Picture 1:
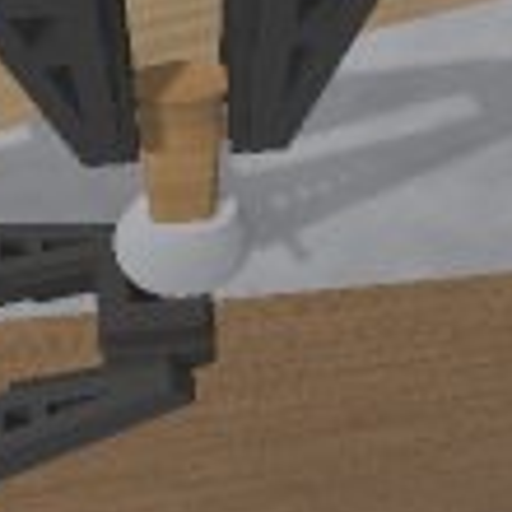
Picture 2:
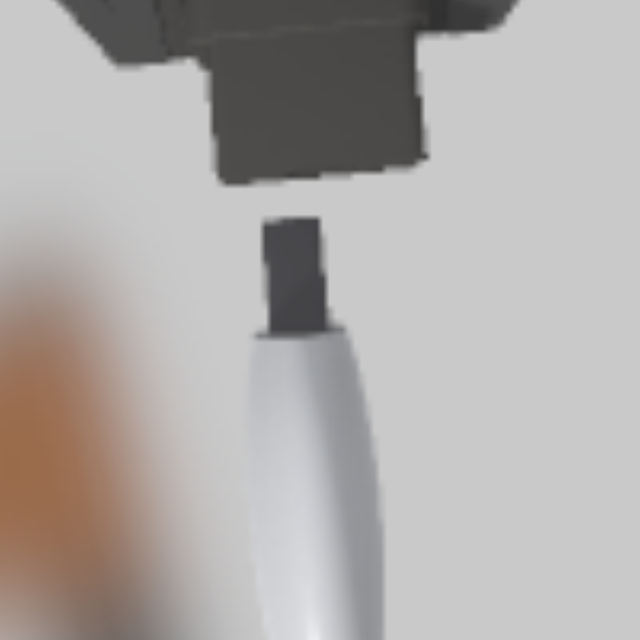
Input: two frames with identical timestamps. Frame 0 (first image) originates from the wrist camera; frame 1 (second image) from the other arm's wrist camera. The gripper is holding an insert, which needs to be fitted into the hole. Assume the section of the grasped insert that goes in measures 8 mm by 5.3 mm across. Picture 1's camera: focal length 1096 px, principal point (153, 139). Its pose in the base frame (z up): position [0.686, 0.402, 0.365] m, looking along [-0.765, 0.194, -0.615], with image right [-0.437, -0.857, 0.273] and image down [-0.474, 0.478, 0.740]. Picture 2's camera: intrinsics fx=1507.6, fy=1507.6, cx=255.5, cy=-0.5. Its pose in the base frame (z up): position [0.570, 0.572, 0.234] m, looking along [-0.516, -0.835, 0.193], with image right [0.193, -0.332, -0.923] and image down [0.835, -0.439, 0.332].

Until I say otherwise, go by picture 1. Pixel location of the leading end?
(185, 291)

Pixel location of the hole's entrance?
(151, 284)

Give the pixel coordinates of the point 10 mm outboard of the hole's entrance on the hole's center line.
(147, 266)

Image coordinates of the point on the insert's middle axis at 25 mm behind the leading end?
(183, 243)

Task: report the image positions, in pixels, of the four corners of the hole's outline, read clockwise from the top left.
(125, 270), (173, 266), (176, 299), (127, 303)

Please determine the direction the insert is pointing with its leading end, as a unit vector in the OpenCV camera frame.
[0.03, 0.43, 0.90]

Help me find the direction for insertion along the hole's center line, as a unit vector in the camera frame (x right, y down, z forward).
[0.06, 0.44, 0.90]

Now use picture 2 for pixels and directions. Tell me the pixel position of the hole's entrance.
(320, 173)

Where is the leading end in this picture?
(290, 218)

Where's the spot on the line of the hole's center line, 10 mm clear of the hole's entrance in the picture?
(332, 290)

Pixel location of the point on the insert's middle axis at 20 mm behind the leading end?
(309, 447)

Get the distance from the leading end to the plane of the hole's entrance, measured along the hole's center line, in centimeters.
0.36

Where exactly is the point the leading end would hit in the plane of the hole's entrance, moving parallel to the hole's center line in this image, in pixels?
(286, 179)

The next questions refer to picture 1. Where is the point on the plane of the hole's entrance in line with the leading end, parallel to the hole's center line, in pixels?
(185, 297)

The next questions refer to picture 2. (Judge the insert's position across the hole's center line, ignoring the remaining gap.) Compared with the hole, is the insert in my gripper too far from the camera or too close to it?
It's too far from the camera.

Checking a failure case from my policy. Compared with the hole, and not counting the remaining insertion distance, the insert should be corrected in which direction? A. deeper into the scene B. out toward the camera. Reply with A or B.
B

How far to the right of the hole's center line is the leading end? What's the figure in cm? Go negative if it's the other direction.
-0.30

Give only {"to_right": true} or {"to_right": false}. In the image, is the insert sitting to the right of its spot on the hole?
{"to_right": false}

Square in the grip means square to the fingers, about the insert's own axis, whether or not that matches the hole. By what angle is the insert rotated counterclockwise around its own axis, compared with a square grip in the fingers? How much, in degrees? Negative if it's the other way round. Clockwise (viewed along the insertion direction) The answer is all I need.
0

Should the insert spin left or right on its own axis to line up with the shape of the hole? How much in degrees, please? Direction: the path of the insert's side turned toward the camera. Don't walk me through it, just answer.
0 degrees

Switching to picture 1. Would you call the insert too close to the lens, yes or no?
Yes

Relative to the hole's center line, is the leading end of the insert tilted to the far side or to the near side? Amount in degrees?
1 degree to the far side
